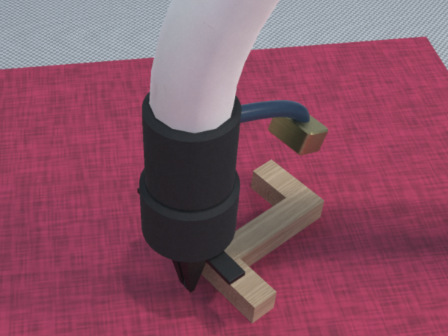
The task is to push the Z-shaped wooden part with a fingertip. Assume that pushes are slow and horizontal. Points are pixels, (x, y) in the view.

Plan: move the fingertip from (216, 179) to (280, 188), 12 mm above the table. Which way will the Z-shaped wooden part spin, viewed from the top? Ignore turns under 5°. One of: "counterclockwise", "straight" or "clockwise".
clockwise
